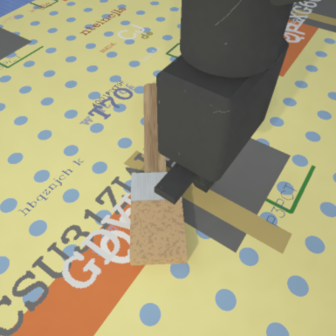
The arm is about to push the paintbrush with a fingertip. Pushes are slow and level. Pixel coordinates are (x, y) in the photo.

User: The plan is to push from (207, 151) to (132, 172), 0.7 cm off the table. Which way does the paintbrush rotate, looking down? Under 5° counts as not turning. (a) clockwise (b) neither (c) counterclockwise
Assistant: c
